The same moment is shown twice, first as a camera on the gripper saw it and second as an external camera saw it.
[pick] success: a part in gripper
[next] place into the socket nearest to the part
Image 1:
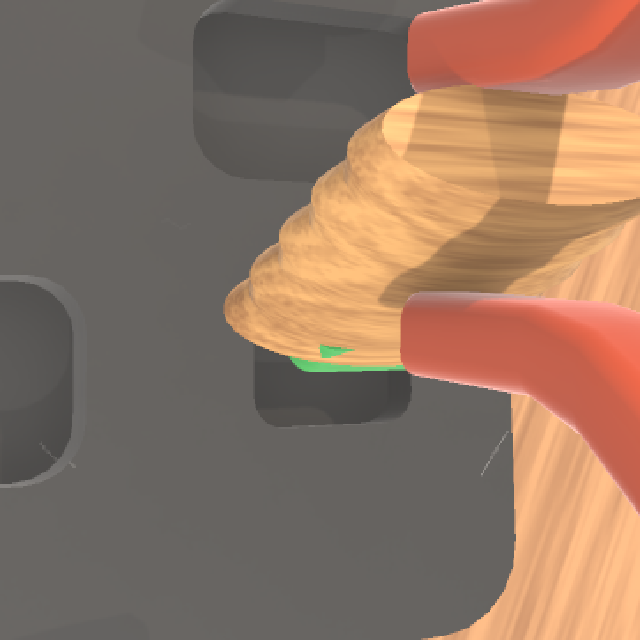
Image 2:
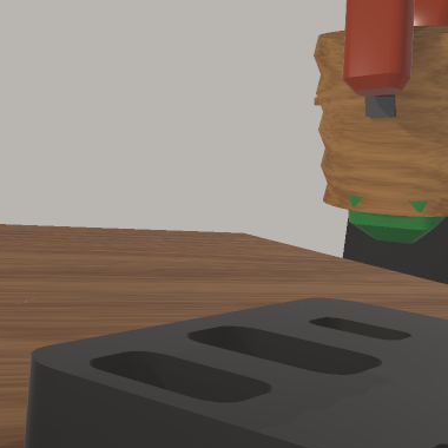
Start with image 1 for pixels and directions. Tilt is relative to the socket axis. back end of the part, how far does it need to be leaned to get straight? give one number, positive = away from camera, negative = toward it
-4°

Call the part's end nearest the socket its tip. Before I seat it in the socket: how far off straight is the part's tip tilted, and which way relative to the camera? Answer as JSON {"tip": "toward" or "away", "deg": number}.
{"tip": "toward", "deg": 4}

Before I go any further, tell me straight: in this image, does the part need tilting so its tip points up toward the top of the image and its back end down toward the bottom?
Yes

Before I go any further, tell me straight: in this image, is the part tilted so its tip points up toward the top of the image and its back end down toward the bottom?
No

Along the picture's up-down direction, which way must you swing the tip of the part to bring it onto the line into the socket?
Upward

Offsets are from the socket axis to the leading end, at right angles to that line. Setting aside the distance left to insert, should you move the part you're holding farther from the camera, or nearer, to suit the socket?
Farther

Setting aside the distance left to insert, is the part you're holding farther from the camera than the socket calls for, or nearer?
Nearer

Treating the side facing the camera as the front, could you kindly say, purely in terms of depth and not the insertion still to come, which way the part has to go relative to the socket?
Toward the back

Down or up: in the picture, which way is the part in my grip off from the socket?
up

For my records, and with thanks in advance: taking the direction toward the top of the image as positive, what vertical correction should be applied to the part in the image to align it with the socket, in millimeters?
-3 mm
